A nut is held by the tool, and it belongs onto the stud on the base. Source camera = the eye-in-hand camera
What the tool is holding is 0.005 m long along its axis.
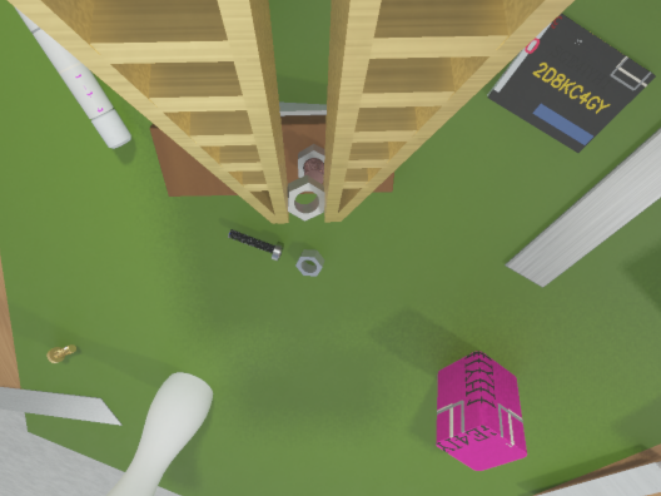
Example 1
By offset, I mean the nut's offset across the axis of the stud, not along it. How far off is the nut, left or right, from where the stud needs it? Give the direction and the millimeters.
2.4 mm left
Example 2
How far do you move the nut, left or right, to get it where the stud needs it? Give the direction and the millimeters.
2.4 mm right
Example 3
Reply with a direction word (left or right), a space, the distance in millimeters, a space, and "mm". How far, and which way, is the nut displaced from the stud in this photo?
left 2.4 mm
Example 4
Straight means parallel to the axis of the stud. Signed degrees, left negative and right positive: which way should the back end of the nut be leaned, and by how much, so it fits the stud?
-8°
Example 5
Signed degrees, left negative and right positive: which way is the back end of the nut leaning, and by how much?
+8°
